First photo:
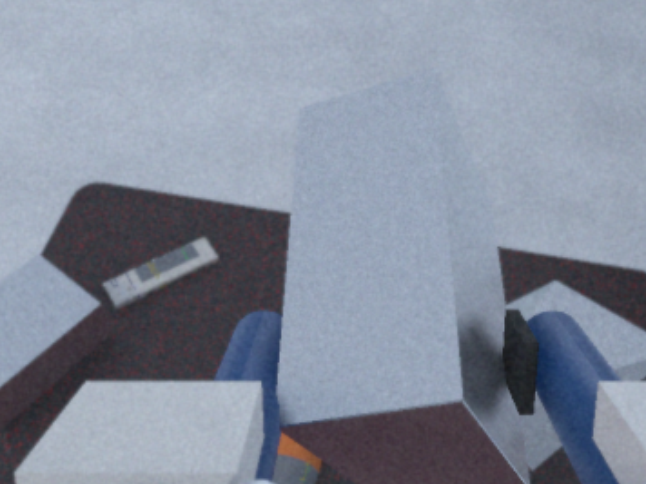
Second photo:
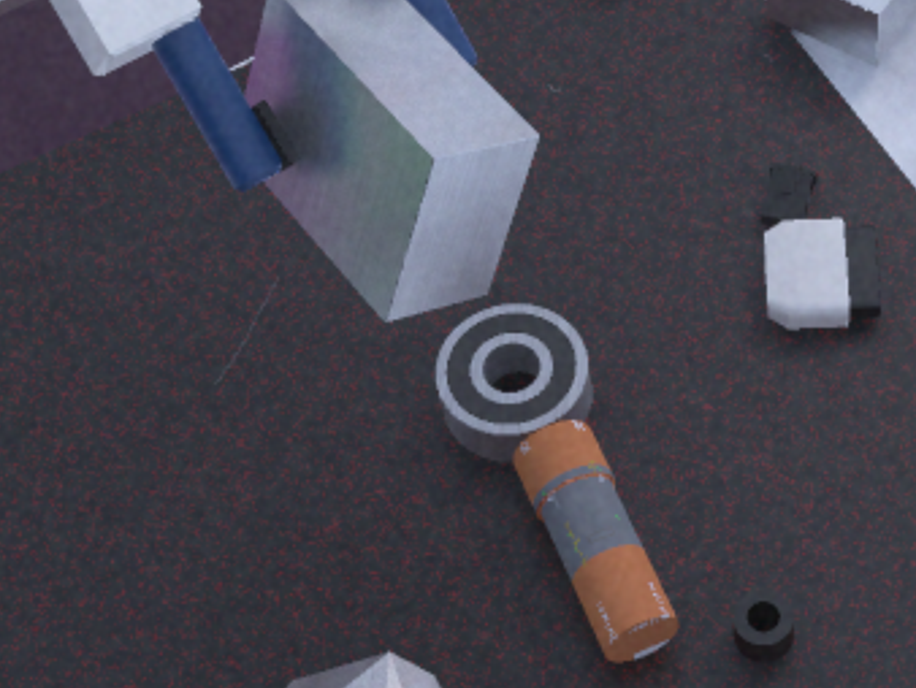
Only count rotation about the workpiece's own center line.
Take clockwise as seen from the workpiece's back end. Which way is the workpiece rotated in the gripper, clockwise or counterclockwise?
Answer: Counterclockwise
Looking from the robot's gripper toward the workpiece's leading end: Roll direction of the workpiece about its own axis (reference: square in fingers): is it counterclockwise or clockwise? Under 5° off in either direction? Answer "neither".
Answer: Counterclockwise
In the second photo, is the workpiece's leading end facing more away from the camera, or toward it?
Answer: Toward
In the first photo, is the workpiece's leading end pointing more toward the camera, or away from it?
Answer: Away
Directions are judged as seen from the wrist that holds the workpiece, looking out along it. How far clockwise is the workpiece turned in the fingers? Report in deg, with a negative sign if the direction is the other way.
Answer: -22
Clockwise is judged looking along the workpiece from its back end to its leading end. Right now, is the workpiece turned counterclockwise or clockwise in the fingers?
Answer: Counterclockwise
